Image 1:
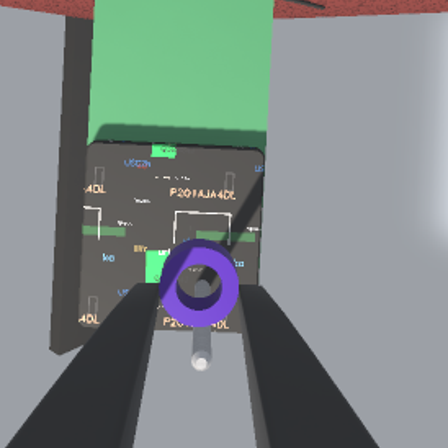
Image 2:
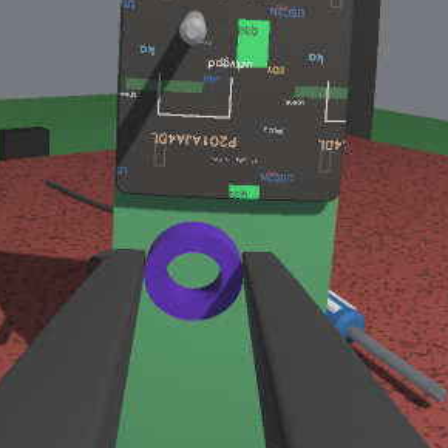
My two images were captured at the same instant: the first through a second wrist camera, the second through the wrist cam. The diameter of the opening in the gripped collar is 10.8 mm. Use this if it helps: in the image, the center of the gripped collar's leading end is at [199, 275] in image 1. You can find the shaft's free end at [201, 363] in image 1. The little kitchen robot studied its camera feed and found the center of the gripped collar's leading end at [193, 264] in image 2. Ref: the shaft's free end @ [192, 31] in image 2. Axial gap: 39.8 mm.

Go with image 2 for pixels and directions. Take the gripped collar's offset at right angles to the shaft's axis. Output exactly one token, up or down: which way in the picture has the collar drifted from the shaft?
down

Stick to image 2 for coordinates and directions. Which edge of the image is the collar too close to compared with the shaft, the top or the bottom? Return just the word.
bottom
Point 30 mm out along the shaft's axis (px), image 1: [200, 426]
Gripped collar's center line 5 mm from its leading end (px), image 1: [199, 284]
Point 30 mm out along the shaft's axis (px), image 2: [191, 39]
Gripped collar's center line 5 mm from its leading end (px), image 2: [193, 274]
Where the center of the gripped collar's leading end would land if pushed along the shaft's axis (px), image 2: [194, 203]
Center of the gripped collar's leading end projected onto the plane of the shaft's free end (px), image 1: [200, 228]
